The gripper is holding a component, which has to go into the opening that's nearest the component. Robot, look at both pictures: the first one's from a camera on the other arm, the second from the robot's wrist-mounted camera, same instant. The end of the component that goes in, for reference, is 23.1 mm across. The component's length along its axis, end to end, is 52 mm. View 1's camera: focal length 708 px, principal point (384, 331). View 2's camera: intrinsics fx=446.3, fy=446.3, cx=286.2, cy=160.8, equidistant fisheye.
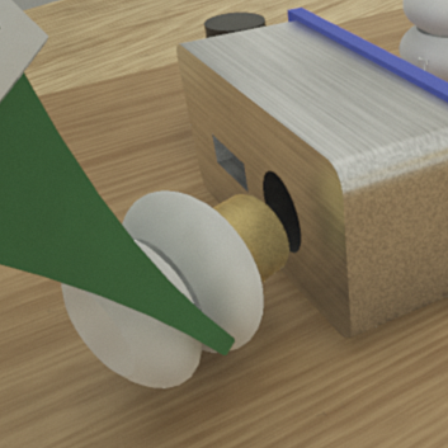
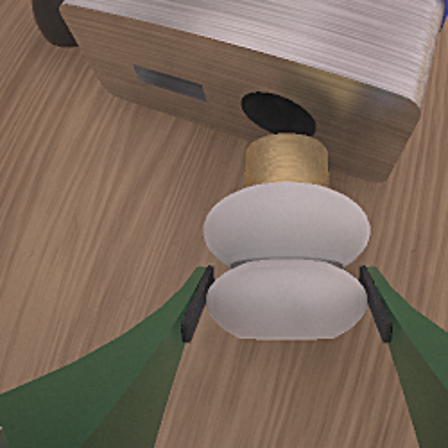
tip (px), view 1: (259, 232)
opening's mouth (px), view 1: (281, 212)
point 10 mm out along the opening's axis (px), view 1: (248, 222)
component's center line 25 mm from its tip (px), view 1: (188, 276)
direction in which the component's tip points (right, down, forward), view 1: [0.60, -0.53, 0.60]
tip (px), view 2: (286, 151)
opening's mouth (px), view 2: (278, 116)
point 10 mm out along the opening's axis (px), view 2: (265, 145)
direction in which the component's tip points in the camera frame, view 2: [0.00, -0.92, 0.40]
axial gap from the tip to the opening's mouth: 9.7 mm
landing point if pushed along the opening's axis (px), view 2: (298, 123)
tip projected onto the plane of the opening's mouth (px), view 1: (291, 221)
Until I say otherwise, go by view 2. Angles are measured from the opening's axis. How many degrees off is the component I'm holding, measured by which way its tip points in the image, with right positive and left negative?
-20°
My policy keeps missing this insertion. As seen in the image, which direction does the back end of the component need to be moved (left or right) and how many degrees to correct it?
Left, 20 degrees
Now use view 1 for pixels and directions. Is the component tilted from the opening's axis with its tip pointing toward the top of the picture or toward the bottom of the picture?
up
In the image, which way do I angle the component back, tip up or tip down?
Tip down
